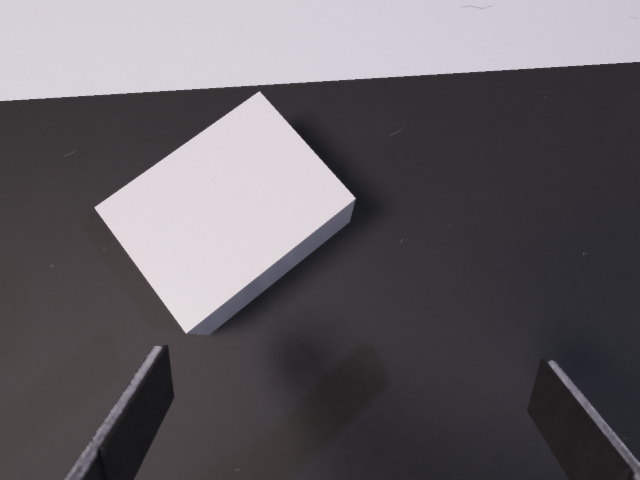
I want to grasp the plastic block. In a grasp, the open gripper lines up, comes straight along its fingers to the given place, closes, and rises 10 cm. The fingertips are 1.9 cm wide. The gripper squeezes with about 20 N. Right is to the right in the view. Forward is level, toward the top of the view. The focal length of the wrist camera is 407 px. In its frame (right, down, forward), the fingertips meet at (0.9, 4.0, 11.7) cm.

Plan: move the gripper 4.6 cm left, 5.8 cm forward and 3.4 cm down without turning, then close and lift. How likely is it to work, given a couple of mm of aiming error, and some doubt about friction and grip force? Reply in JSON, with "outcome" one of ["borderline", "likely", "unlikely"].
{"outcome": "likely"}

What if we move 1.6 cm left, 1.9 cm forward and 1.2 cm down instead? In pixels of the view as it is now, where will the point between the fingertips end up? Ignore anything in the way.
(299, 312)

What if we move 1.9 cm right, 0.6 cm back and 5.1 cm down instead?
(388, 383)
